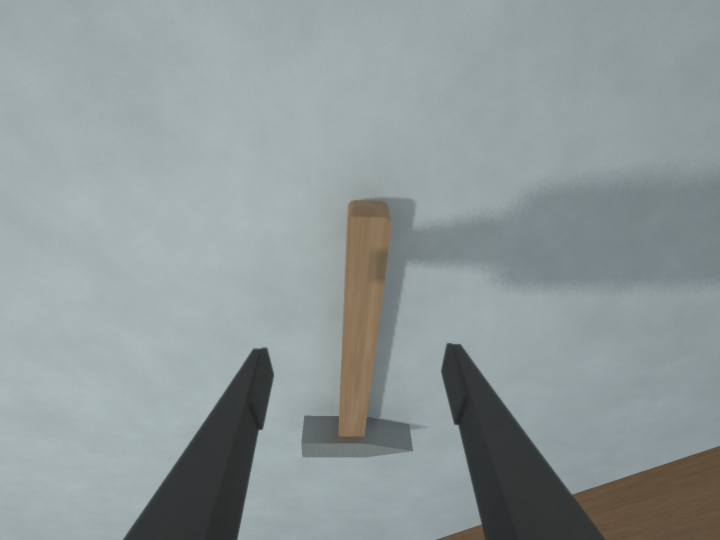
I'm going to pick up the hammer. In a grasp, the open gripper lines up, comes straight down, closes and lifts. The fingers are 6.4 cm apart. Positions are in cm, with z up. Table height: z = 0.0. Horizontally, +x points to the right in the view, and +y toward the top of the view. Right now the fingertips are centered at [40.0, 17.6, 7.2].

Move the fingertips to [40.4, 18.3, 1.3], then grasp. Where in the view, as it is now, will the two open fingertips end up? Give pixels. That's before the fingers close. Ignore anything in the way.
[298, 255] and [428, 253]

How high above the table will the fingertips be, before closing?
1.3 cm

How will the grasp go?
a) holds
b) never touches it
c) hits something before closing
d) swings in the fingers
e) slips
d

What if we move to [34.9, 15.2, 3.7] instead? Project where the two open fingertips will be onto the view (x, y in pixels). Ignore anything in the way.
[188, 336] and [319, 333]

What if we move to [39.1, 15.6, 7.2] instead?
[255, 393] and [413, 389]
